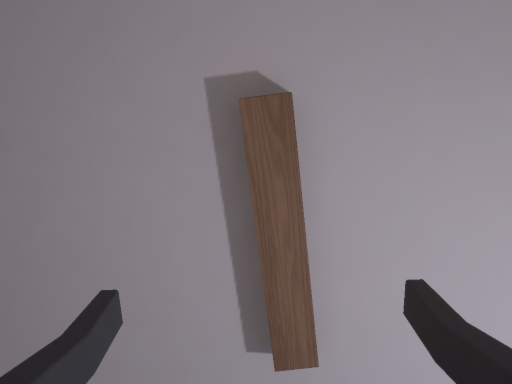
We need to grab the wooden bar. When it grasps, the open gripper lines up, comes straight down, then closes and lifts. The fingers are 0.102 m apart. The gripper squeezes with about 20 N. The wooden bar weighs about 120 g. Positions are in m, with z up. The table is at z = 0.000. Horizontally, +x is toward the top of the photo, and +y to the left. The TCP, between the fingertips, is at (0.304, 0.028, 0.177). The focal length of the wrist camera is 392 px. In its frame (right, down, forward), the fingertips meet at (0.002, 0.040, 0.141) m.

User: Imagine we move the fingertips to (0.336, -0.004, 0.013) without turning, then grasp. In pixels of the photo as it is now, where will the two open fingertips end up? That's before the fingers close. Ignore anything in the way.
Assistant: (233, 148) and (371, 143)

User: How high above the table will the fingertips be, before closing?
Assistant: 0.013 m

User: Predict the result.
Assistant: It's held firmly, and lifts cleanly.

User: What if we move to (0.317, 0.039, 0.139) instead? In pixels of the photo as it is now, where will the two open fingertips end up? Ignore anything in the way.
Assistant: (121, 234) and (351, 226)

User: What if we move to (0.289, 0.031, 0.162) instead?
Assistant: (128, 319) and (379, 311)

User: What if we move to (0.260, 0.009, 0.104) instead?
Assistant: (202, 305) and (382, 299)

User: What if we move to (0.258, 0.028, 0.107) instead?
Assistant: (168, 311) and (350, 305)

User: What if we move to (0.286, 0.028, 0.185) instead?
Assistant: (118, 363) and (407, 354)

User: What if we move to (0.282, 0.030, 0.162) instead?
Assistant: (133, 334) and (381, 326)

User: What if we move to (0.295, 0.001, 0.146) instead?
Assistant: (207, 286) and (437, 278)
